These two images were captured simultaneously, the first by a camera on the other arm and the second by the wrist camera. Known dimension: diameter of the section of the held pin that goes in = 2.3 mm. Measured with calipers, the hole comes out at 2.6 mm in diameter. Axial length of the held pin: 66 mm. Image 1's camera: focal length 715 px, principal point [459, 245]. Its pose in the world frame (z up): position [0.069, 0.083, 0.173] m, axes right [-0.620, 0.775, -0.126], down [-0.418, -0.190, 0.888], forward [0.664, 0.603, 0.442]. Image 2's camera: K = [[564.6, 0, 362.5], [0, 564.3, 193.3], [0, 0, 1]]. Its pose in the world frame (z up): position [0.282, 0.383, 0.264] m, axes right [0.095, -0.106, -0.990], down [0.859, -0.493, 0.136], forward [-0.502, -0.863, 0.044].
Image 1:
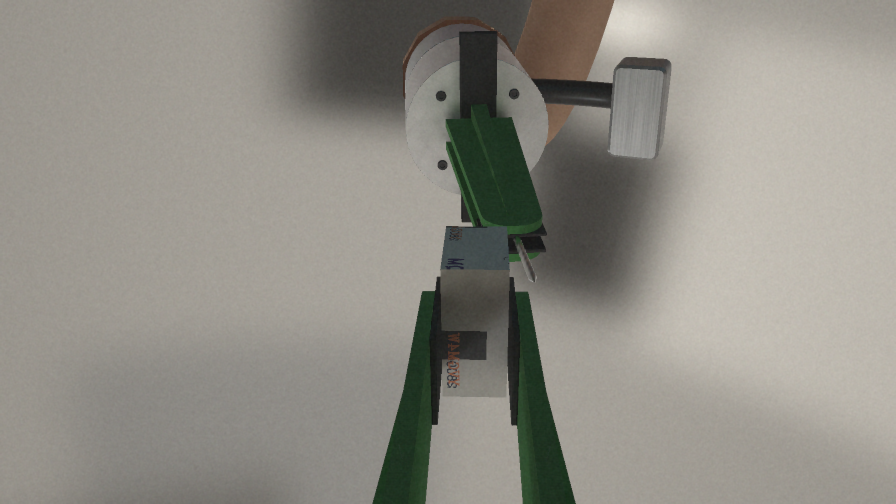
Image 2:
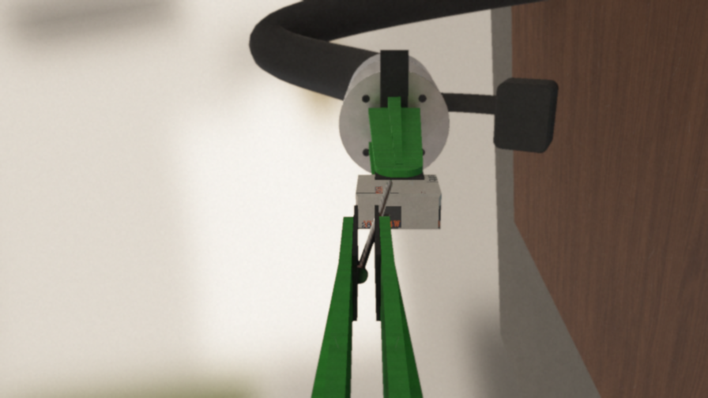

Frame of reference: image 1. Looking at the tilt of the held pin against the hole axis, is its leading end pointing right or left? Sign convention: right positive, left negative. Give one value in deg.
4
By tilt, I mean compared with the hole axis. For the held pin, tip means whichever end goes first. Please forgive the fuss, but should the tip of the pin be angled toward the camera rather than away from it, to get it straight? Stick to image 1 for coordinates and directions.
No
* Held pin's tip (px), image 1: [534, 282]
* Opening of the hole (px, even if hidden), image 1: [469, 299]
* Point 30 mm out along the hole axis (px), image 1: [471, 250]
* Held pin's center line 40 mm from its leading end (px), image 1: [517, 241]
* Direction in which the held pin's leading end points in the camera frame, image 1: [0.03, 0.28, -0.96]
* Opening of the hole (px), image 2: [386, 216]
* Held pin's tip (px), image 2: [391, 180]
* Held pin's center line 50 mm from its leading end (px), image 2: [368, 246]
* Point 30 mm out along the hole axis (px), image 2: [387, 250]
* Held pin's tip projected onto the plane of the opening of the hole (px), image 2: [390, 174]
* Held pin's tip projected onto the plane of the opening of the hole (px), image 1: [536, 295]
